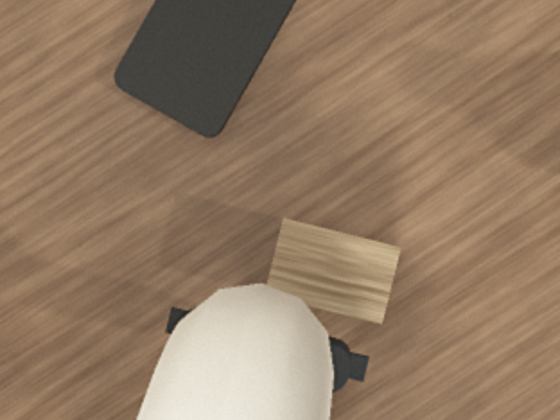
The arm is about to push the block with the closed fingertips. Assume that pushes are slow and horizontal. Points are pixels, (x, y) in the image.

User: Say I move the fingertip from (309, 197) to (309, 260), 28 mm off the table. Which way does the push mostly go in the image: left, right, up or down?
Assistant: down

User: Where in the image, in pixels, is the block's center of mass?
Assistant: (332, 270)

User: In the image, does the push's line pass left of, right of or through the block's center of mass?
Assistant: Left of it

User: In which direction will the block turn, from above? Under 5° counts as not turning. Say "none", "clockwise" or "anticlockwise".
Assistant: anticlockwise
